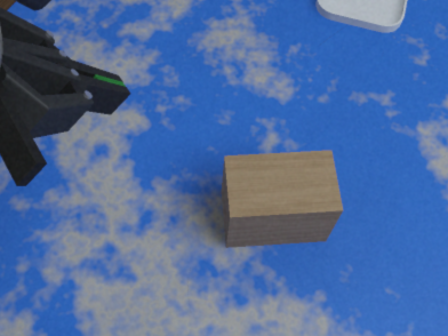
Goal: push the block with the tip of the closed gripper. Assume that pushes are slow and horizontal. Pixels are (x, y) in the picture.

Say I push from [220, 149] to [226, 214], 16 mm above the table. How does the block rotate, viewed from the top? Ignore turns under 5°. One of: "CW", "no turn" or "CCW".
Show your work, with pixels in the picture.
In the picture, it goes mostly down.
The center of mass is at [277, 200]. Projected to the push's height, it's at [274, 209].
The push's line passes left of the center of mass.
Pushing down, left of the center of mass, turns it counterclockwise.
Answer: CCW
